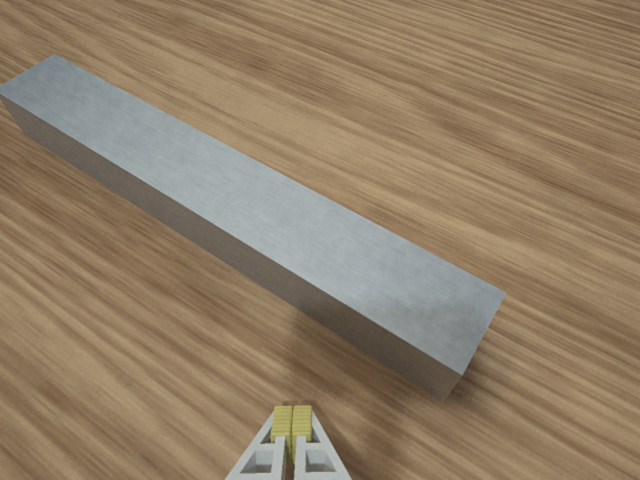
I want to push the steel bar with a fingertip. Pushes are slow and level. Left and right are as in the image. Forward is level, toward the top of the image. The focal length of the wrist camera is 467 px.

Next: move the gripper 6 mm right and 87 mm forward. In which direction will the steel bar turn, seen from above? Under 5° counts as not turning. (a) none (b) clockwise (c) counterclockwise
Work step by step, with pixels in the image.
The push goes from (293, 420) to (312, 228).
In the image, it goes mostly up.
The center of mass is at (213, 196). Projected to the push's height, it's at (215, 202).
The push's line passes right of the center of mass.
Pushing up, right of the center of mass, turns it counterclockwise.
Answer: c

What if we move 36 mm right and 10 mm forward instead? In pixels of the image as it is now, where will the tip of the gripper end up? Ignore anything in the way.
(388, 393)

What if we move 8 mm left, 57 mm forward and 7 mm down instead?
(280, 291)

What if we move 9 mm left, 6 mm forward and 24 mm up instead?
(263, 383)
